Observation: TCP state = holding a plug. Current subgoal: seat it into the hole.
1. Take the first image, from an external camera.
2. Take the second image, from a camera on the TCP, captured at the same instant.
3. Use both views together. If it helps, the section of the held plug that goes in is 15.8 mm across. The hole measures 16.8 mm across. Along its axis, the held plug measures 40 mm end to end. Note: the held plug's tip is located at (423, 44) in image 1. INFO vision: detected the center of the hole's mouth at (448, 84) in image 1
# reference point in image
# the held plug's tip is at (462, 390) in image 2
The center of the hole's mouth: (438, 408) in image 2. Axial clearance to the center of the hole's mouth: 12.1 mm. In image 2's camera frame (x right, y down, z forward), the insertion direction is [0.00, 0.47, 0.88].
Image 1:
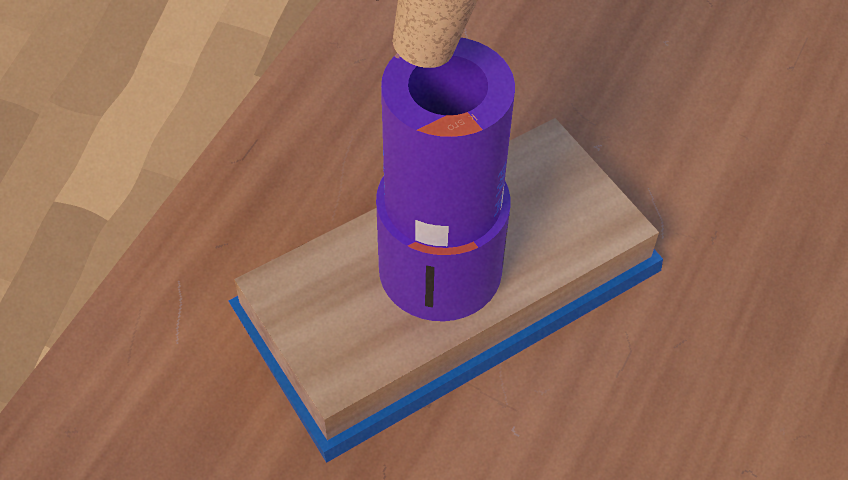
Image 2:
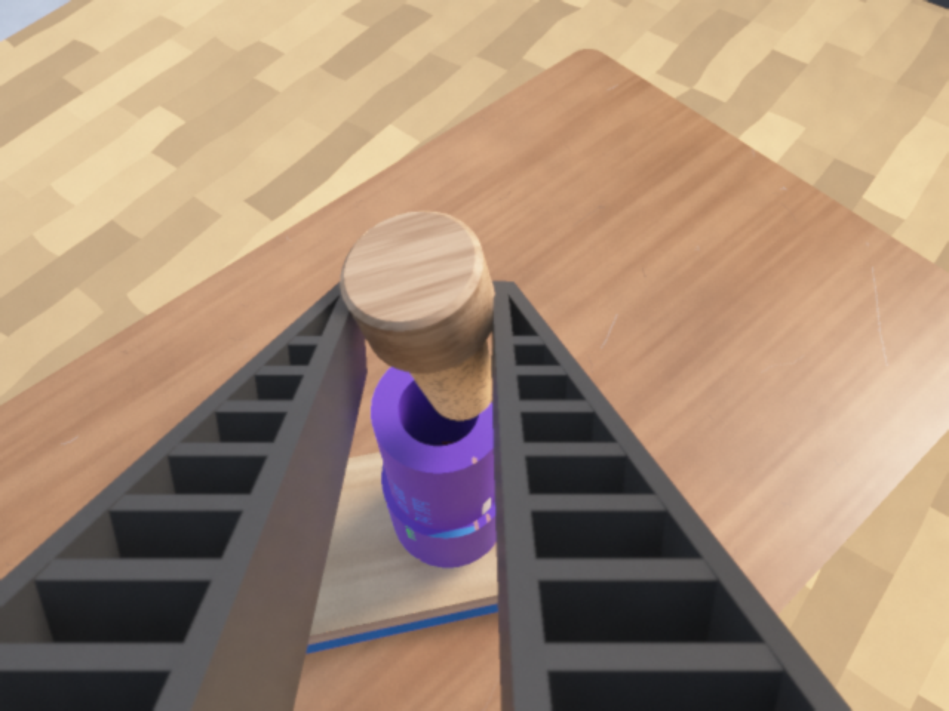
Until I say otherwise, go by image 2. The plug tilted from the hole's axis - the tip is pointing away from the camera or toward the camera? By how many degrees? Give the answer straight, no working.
4° toward
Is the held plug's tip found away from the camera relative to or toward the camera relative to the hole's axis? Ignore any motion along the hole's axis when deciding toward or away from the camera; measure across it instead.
toward
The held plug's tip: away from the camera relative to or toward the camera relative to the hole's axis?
toward
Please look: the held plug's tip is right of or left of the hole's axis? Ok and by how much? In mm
4.9 mm right
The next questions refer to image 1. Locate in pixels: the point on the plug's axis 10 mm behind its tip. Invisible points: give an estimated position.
(433, 8)
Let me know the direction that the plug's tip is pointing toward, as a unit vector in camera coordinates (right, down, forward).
[-0.20, 0.56, 0.80]
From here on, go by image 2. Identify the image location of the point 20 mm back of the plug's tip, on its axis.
(439, 335)
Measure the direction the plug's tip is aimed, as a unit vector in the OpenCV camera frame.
[0.18, 0.50, 0.84]
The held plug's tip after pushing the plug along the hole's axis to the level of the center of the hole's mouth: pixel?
(463, 415)
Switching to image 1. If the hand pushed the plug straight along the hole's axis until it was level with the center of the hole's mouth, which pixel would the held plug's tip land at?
(422, 85)
